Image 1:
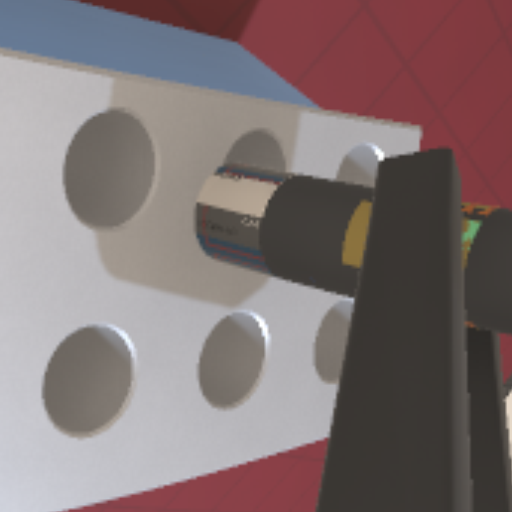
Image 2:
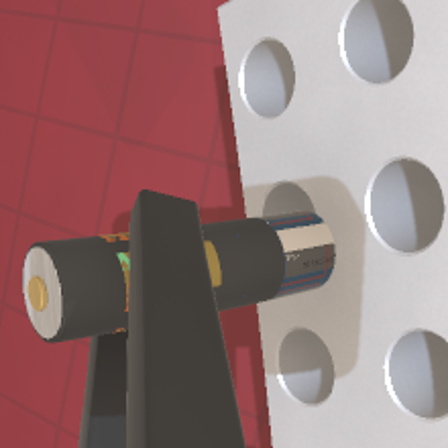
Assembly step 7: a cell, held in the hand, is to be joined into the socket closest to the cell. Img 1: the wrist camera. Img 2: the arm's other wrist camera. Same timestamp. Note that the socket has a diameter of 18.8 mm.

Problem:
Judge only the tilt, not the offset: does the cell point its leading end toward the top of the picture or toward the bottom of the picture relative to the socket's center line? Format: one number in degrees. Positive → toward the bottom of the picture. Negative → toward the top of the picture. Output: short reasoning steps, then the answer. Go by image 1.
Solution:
Leading end at (228, 211)
50 mm back along its center line: (475, 265)
If it were straight, that would be at (475, 265)
The difference has a component of 0.0 px toward the top of the picture
At about 6.63 px/mm, that's 0.0 / 6.63 = 0.0 mm
Its rear end leans asin(0.0 / 50) = 0° that way
Answer: 0

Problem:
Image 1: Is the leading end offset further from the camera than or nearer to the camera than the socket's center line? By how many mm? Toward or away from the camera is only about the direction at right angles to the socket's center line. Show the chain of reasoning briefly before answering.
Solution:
Image 1: leading end at (228, 211), socket at (256, 181)
Image 2: leading end at (307, 250), socket at (286, 223)
Let g be the gap along the axis, d the offset away from image 1's camera, and s the offset downward in image 1
s ≈ 6.6 mm
In image 1 it looks -3.9 mm out along the axis: 0.76 g + 0.65 d - 0.02 s = -3.9
In image 2 it looks 6.8 mm across the axis (down is positive): -0.99 d + 0.13 s = 6.8
Solving: g = 0.2 mm, d = -6.0 mm
Answer: 6.0 mm nearer
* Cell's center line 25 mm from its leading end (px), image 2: (221, 266)
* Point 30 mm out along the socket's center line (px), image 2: (181, 238)
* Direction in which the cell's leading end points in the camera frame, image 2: [0.85, 0.01, 0.53]
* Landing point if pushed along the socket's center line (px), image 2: (307, 250)
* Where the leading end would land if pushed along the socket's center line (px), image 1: (228, 211)

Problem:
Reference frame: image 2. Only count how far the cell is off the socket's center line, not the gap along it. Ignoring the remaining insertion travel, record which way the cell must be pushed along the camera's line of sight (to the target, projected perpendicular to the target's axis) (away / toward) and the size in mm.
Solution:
Away, 5.6 mm

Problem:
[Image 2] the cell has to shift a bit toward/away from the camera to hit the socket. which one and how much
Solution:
away, 5.6 mm
